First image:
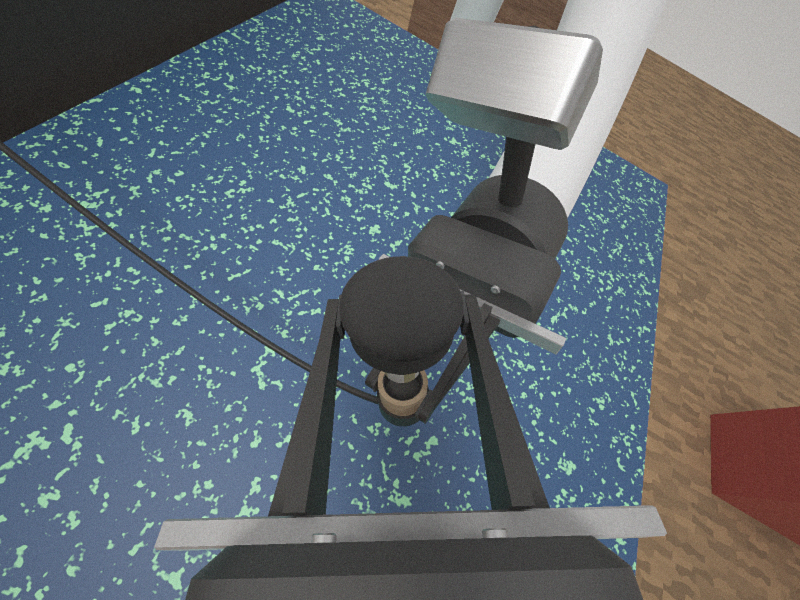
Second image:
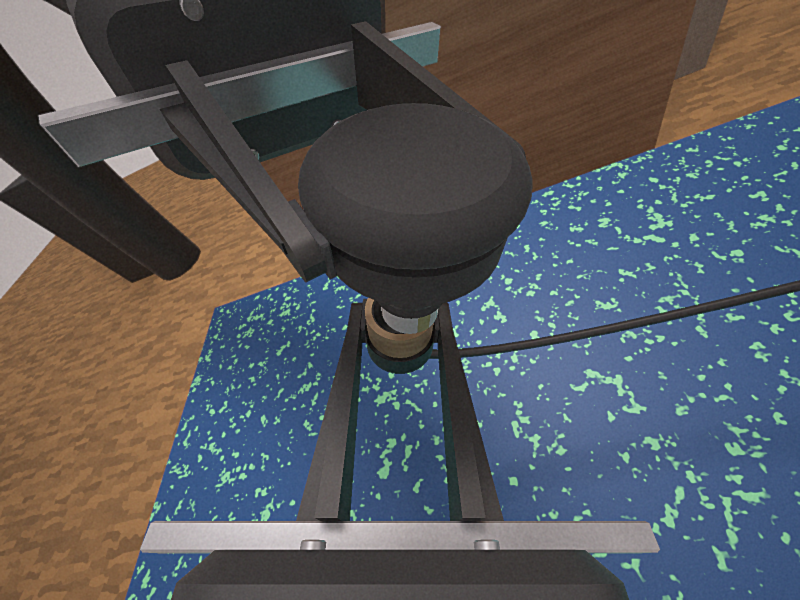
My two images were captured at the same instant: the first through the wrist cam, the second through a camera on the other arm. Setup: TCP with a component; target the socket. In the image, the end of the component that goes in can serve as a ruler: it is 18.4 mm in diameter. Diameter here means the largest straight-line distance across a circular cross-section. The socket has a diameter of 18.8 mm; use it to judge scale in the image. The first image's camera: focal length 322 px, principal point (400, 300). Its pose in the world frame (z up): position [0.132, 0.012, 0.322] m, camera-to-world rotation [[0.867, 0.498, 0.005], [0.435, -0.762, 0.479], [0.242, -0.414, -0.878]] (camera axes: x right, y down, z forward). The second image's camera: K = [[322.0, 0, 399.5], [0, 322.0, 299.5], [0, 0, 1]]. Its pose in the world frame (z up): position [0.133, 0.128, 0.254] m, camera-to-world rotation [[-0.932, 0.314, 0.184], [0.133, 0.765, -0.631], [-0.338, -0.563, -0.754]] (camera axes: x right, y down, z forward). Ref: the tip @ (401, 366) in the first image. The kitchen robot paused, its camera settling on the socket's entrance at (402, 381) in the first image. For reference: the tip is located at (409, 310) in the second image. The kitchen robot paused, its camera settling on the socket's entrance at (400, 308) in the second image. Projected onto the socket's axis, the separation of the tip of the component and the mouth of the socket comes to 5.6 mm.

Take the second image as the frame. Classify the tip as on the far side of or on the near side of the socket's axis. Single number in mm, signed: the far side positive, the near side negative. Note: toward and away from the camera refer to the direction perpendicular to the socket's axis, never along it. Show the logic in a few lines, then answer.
The second image: tip at (409, 310), socket at (400, 308)
The first image: tip at (401, 366), socket at (402, 381)
Let g be the gap along the axis, d the offset away from the second image's camera, and s the offset to the right in the second image
s ≈ 3.3 mm
In the second image it looks -0.5 mm out along the axis: 0.54 g + 0.84 d - 0.02 s = -0.5
In the first image it looks 7.1 mm out along the axis: 0.41 g - 0.73 d + 0.54 s = 7.1
Solving: g = 5.6 mm, d = -4.1 mm
So: -4.1
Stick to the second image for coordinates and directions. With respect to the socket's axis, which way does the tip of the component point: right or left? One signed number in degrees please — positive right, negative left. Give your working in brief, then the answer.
Tip at (409, 310)
50 mm back along its center line: (414, 178)
If it were straight, that would be at (415, 177)
The difference has a component of 1.6 px left
At about 4.99 px/mm, that's 1.6 / 4.99 = 0.3 mm
Its tail end leans asin(0.3 / 50) = 0° that way
So: 0
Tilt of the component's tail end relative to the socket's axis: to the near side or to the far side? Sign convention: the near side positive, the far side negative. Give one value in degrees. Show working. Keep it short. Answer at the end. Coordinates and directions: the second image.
Tip at (409, 310)
50 mm back along its center line: (414, 178)
If it were straight, that would be at (415, 177)
The difference has a component of 0.7 px to the near side
At about 3.06 px/mm, that's 0.7 / 3.06 = 0.2 mm
Its tail end leans asin(0.2 / 50) = 0° that way
So: 0
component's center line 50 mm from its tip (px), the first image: (401, 303)
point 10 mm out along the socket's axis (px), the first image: (402, 372)
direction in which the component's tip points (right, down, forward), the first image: [0.01, 0.62, 0.78]
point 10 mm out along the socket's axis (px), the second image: (400, 292)
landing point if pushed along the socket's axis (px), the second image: (409, 319)
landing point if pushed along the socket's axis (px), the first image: (402, 371)
